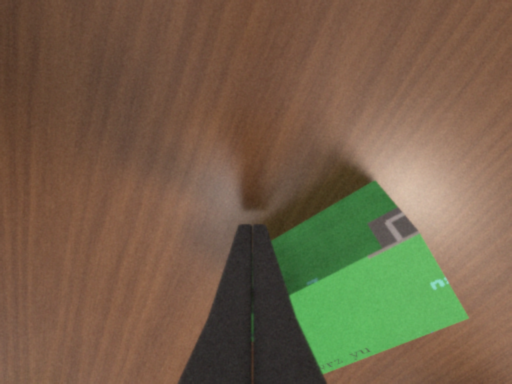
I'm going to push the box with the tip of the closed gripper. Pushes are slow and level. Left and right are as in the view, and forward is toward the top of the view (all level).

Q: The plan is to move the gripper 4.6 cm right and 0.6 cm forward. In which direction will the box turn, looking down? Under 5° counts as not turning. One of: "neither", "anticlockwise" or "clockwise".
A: clockwise
